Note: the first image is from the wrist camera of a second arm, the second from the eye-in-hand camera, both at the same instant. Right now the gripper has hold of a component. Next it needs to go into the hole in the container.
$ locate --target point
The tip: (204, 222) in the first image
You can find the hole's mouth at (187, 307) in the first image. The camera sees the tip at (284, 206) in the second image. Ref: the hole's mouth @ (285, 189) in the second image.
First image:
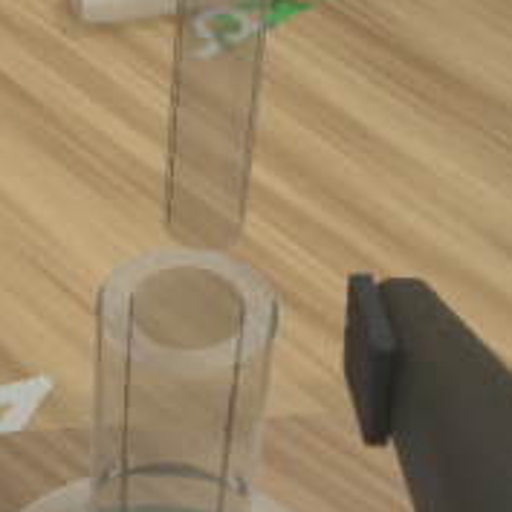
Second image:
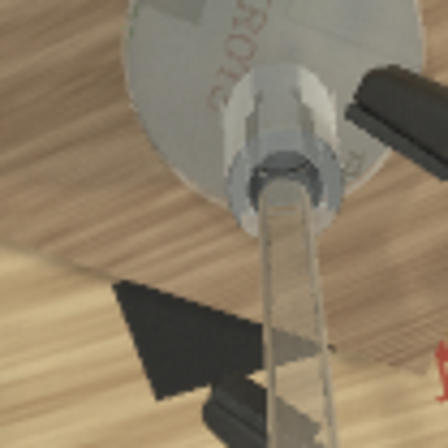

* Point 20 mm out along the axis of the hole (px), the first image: (199, 150)
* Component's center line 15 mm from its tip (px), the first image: (214, 96)
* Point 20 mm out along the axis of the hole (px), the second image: (290, 242)
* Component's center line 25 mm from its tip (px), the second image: (290, 279)
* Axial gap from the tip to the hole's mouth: 10 mm
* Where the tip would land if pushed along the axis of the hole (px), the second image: (282, 179)
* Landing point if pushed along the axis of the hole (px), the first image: (197, 299)
